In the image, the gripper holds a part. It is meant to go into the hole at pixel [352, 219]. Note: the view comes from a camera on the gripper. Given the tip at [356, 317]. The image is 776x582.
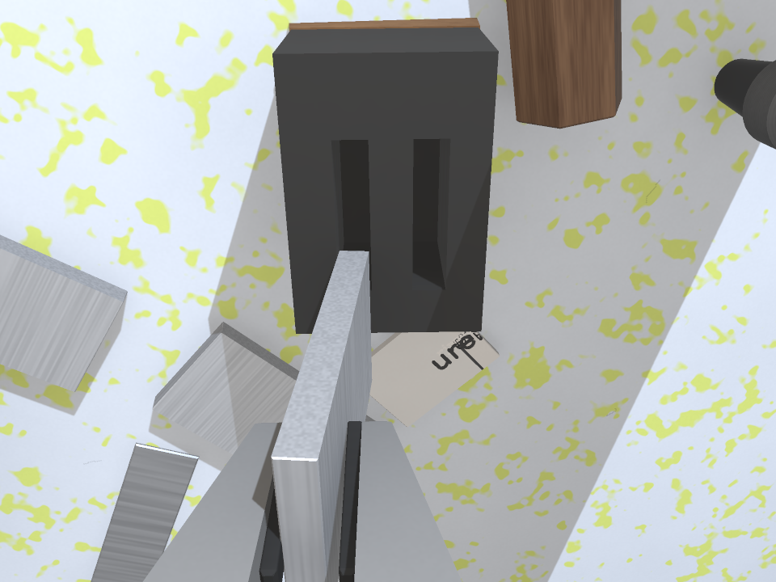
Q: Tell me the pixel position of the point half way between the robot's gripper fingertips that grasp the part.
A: [324, 431]
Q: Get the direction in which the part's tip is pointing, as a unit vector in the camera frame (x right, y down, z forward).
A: [0.08, -0.46, 0.88]
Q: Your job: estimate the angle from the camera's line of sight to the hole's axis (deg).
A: 23°
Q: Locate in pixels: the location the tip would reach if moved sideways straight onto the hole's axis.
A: [352, 224]
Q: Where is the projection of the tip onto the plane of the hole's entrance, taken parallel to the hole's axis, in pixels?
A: [357, 312]
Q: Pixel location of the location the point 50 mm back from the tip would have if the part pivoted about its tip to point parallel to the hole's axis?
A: [344, 520]
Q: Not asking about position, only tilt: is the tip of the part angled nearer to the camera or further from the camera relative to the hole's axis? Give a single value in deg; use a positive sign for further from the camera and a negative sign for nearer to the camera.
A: 0
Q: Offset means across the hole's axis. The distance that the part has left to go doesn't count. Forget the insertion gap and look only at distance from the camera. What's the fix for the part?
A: Move it toward the camera.
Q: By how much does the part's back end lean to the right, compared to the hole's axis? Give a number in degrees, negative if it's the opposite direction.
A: -5
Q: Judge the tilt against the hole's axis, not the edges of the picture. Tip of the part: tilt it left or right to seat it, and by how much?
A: Left by 5°
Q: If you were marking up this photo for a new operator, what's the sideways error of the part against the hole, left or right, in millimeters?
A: Right, 2.1 mm
